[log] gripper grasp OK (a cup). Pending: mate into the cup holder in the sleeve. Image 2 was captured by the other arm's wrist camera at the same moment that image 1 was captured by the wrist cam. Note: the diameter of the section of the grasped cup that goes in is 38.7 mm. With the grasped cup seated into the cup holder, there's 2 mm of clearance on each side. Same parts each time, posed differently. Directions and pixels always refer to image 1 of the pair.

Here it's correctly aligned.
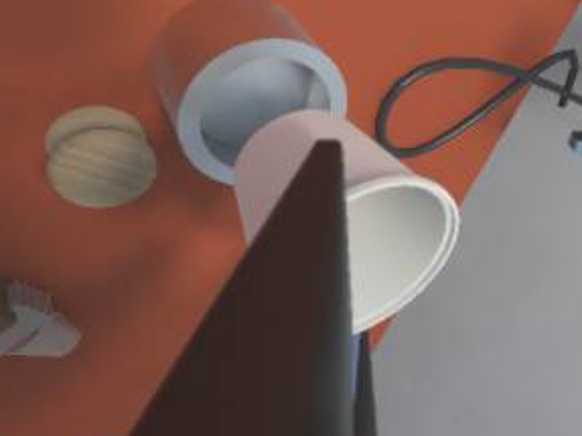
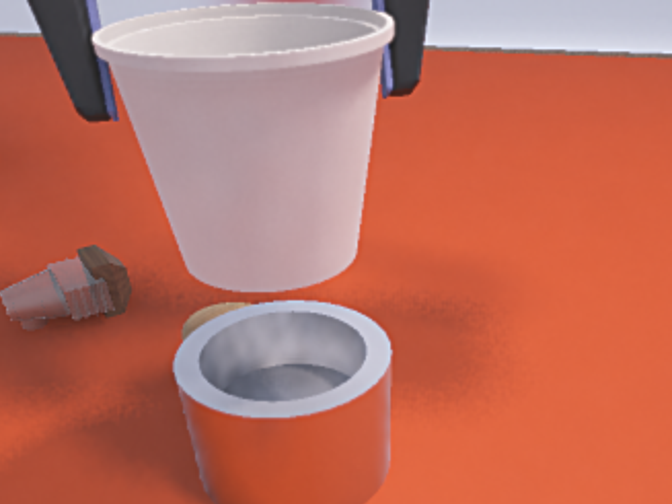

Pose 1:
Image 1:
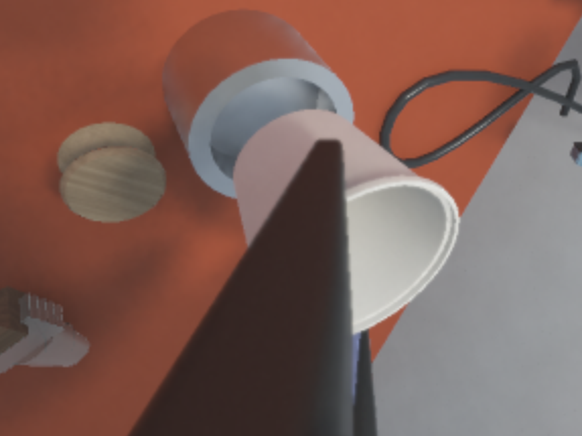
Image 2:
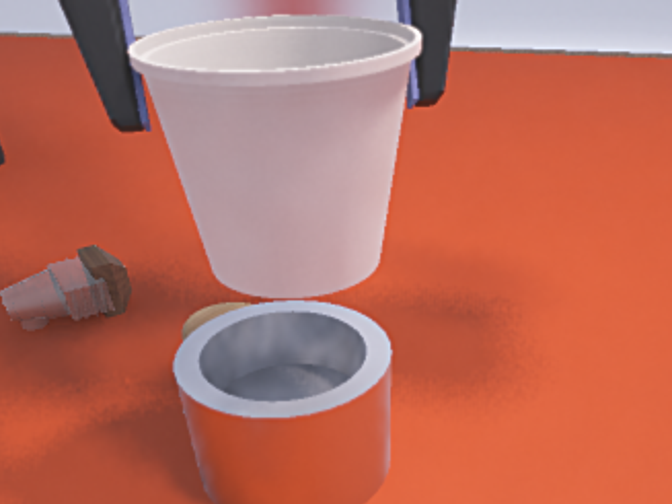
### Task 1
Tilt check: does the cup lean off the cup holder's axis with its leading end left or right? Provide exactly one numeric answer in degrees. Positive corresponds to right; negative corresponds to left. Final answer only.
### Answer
0

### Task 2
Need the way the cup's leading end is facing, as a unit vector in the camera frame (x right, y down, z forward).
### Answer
[-0.52, -0.62, 0.59]
